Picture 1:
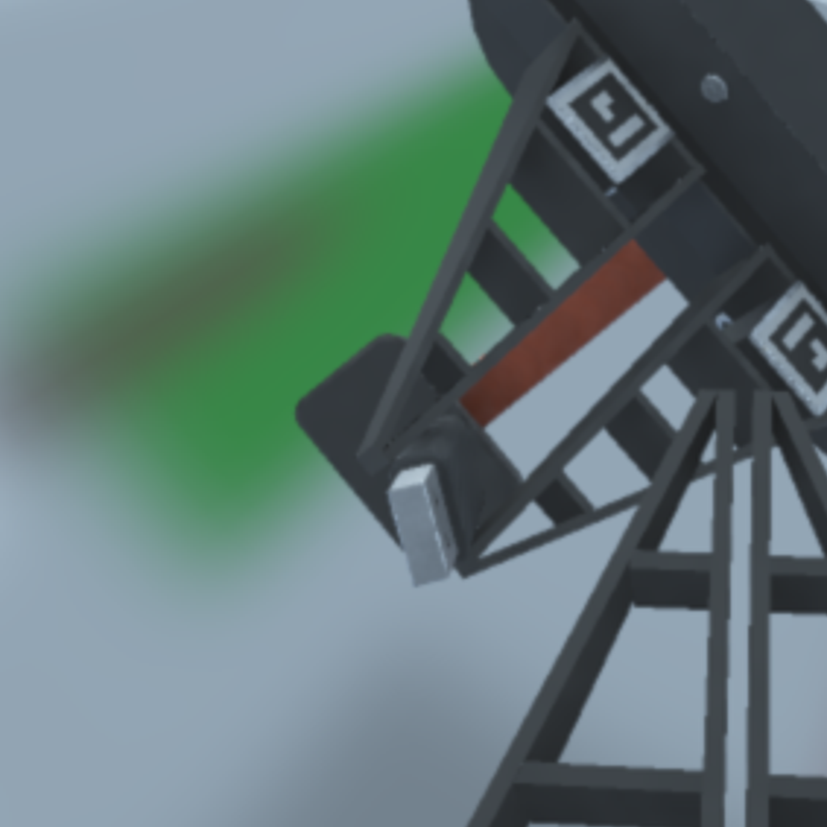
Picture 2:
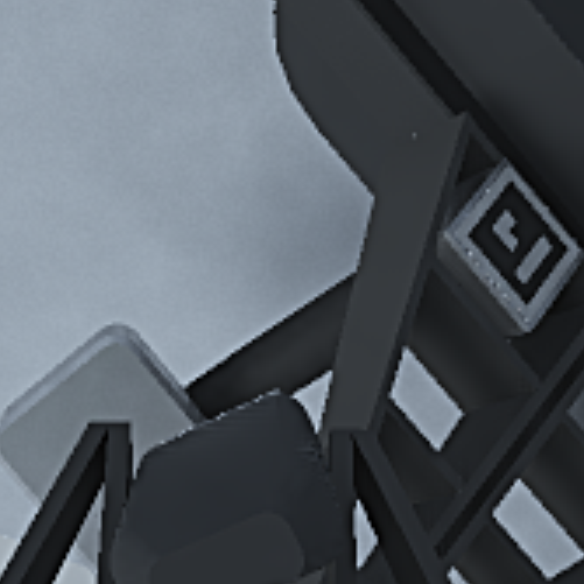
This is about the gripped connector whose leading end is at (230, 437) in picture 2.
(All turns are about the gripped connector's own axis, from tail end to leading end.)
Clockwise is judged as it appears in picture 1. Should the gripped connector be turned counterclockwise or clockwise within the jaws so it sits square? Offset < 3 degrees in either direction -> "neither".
counterclockwise
